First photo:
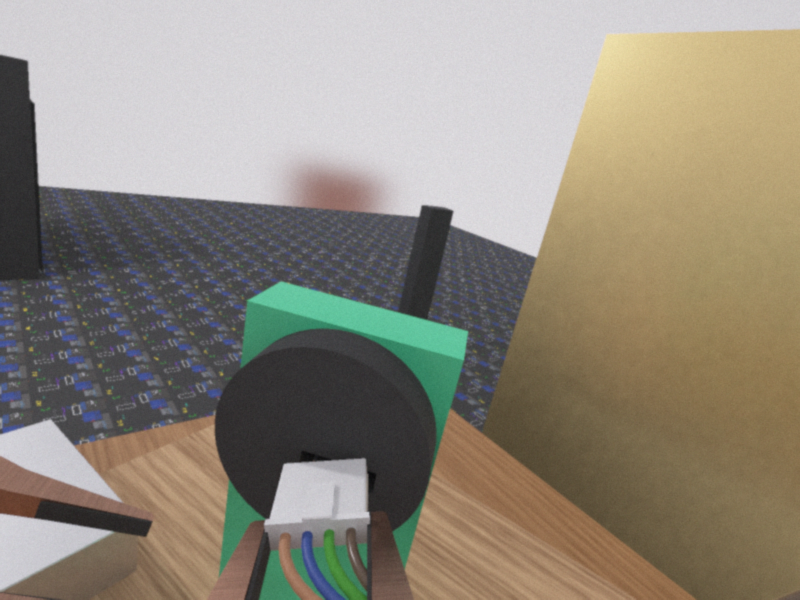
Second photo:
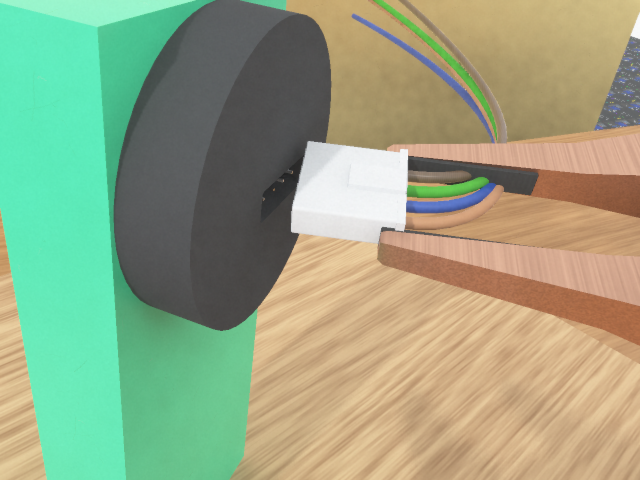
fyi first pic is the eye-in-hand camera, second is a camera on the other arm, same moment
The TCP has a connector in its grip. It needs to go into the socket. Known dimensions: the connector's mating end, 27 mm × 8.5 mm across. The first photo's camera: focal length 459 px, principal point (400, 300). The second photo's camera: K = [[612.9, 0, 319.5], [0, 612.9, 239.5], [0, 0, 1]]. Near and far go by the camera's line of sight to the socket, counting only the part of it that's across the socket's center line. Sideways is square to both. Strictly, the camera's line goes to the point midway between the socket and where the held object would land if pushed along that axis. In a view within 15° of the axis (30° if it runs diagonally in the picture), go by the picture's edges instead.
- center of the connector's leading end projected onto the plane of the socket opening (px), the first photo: (331, 462)
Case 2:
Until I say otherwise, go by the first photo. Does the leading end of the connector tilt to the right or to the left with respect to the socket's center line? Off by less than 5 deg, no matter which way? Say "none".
left
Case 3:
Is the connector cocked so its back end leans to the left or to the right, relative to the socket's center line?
right
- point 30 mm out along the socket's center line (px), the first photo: (302, 539)
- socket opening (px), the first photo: (336, 472)
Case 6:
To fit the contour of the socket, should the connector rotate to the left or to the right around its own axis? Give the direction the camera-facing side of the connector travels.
right
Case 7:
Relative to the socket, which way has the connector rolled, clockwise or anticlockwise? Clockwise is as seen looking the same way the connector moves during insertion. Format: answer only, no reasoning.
anticlockwise
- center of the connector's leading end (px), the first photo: (326, 471)
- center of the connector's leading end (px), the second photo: (299, 184)
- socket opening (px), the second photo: (284, 186)
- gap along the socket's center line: 5.1 mm
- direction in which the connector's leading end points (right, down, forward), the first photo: [-0.07, -0.30, 0.95]
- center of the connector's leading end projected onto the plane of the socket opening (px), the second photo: (281, 179)
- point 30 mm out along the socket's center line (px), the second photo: (394, 219)
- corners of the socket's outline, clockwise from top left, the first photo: (301, 450), (377, 473), (372, 494), (298, 470)
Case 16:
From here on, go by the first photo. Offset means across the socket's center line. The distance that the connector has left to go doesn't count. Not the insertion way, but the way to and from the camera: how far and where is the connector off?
2.6 mm too close to the camera
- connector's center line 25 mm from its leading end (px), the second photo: (398, 197)
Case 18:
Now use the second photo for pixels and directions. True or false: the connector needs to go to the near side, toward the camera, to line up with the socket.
False
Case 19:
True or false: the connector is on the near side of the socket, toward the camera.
True
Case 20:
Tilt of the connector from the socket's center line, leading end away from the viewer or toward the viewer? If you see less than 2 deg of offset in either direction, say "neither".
toward
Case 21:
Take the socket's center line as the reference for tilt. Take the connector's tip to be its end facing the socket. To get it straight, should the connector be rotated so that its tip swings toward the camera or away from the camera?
Away from the camera
